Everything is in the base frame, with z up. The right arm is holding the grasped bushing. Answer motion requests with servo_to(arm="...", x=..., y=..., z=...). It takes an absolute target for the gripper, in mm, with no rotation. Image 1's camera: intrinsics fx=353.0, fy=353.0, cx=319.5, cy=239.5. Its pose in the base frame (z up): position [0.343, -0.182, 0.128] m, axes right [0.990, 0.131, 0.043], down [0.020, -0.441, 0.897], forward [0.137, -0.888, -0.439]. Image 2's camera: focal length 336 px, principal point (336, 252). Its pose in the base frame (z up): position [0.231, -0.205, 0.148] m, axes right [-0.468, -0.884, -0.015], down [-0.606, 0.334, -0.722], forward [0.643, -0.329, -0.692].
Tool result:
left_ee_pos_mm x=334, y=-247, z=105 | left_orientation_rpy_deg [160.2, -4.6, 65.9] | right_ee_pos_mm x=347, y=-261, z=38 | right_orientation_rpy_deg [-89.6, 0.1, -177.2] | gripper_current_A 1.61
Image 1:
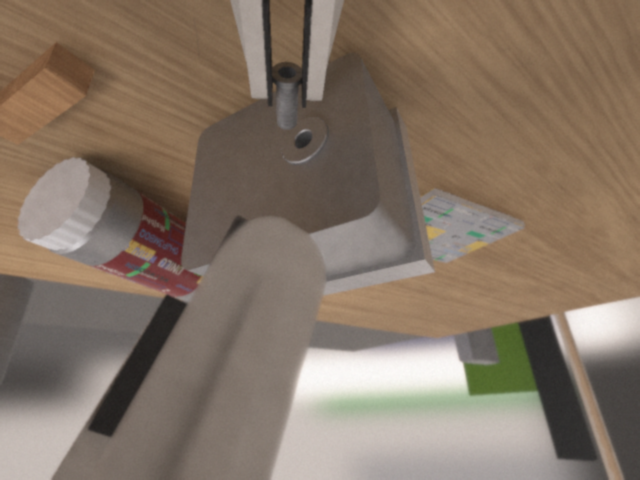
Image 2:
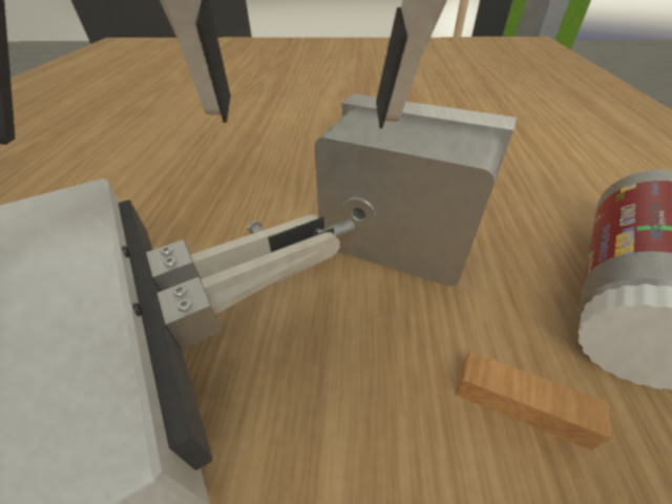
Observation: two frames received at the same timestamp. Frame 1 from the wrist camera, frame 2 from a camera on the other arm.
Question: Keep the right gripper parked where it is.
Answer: servo_to(arm="right", x=347, y=-261, z=38)
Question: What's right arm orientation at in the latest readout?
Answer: [-89.6, 0.1, -177.2]
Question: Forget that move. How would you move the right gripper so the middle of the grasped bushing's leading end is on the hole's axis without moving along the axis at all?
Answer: servo_to(arm="right", x=347, y=-261, z=38)
